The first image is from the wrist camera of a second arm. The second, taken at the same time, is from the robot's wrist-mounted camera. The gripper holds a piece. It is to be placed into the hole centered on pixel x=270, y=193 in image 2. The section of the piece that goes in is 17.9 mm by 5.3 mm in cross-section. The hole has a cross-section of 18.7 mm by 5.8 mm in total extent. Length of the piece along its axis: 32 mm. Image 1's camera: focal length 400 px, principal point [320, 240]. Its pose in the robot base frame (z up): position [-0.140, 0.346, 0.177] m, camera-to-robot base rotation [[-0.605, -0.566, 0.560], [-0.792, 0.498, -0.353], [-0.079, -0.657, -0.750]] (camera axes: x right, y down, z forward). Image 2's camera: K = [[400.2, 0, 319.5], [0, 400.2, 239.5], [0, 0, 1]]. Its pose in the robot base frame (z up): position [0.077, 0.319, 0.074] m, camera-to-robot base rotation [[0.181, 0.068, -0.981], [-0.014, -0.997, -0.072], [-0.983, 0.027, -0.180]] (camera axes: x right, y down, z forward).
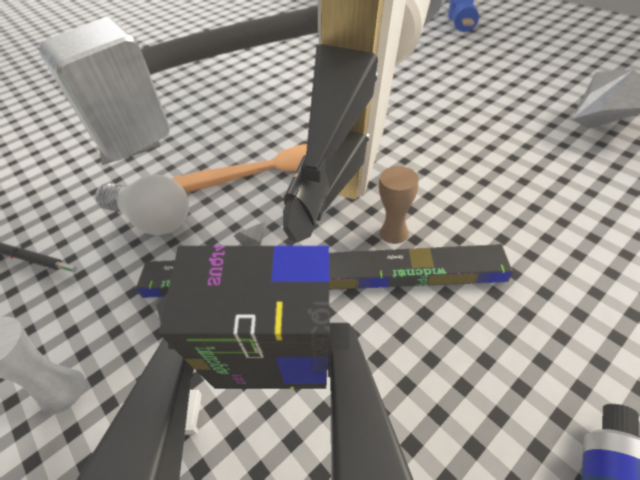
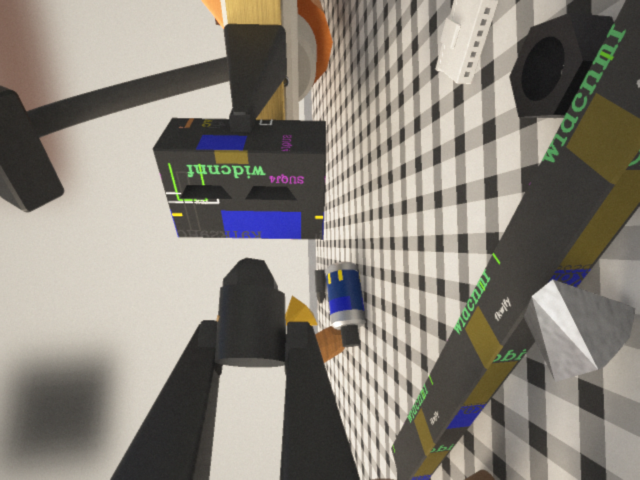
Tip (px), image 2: [254, 260]

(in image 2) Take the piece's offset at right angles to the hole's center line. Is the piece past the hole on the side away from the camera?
Yes

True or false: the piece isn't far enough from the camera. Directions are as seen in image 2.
False
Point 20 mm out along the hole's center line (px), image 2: [264, 230]
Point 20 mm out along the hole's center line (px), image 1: [265, 251]

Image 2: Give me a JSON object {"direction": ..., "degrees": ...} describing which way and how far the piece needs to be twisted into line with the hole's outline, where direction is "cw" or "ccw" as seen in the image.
{"direction": "ccw", "degrees": 22.7}

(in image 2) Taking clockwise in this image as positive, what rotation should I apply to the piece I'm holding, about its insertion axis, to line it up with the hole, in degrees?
-22.7°
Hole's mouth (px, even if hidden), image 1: [260, 303]
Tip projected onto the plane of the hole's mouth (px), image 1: [286, 298]

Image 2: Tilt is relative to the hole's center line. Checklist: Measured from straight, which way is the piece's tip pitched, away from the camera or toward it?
The tip is pitched 15.2° toward the camera.

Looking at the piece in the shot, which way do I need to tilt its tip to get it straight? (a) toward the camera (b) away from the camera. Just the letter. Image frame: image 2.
b
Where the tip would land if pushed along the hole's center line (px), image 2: [262, 212]
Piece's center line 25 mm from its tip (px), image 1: [310, 186]
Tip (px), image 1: [289, 234]

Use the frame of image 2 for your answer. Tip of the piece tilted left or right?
Left

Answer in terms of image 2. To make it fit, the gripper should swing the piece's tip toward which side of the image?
Right
